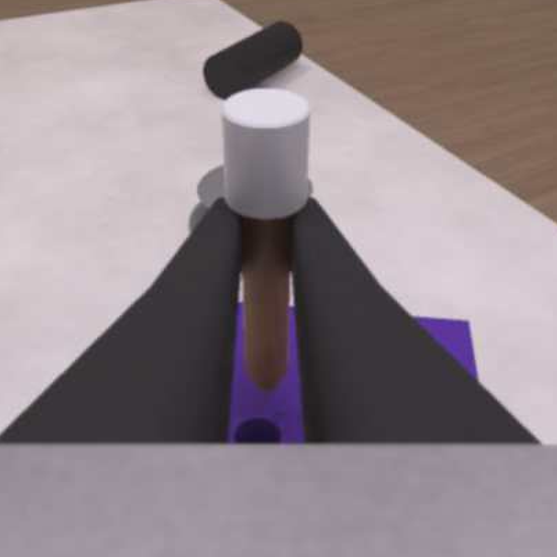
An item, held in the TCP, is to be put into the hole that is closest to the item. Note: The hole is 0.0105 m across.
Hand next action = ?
Shift the item 2.0 mm left and 7.5 mm closer to the camera. Then slide it straight in.
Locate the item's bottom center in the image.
(266, 384)
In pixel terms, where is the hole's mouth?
(257, 436)
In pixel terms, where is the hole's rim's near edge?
(257, 456)
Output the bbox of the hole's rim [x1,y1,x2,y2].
[234, 417, 281, 456]
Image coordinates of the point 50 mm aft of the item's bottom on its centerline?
(266, 194)
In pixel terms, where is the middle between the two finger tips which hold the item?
(266, 229)
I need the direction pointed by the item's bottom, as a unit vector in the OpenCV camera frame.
[0.00, 0.82, 0.57]
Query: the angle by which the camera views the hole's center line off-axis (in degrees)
39°
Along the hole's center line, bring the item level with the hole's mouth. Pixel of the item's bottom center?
(266, 410)
